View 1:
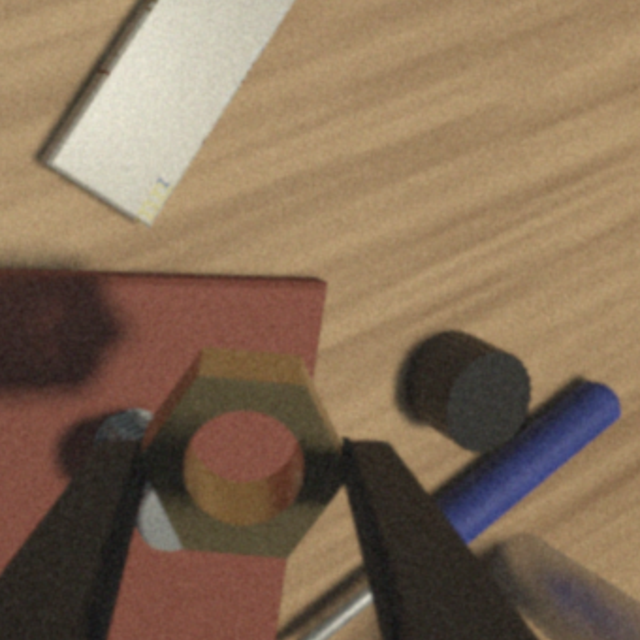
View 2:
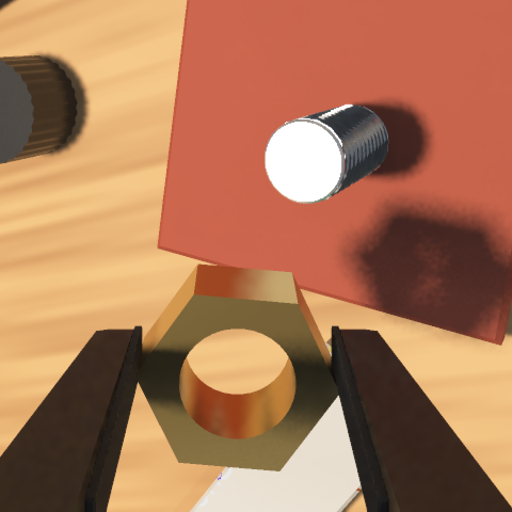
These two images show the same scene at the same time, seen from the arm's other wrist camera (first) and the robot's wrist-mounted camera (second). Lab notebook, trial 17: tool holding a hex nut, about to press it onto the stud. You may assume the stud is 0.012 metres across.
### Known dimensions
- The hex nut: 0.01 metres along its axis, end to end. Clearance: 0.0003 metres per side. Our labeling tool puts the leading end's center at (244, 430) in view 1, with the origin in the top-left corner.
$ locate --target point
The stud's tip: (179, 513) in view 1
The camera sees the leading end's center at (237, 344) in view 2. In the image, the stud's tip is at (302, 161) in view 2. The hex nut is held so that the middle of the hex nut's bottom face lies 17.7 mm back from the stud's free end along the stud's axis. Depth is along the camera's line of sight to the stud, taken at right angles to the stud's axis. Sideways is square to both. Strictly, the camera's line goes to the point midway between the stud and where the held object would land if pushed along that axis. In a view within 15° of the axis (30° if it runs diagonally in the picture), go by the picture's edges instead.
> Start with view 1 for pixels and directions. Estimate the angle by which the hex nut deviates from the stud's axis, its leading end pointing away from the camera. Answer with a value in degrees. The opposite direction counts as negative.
17
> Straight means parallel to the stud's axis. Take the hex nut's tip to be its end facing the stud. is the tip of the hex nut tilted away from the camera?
yes
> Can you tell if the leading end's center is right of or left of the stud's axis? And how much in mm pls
12.6 mm right
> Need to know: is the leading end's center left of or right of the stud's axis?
right
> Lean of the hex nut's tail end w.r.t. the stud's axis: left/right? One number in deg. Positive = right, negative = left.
-18
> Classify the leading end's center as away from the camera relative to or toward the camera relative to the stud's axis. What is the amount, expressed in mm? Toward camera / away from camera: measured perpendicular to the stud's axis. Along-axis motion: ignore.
15.0 mm toward
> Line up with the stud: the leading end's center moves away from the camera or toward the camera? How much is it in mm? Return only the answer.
15.0 mm away
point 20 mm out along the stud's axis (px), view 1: (239, 596)
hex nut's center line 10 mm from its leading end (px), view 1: (243, 467)
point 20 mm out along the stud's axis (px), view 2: (242, 187)
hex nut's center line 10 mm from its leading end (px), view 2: (237, 383)
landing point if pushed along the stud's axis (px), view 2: (290, 301)
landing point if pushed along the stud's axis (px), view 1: (189, 376)
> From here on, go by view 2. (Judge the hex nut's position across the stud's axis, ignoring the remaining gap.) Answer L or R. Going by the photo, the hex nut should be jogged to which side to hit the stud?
R
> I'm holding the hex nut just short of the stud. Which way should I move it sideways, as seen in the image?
Right.
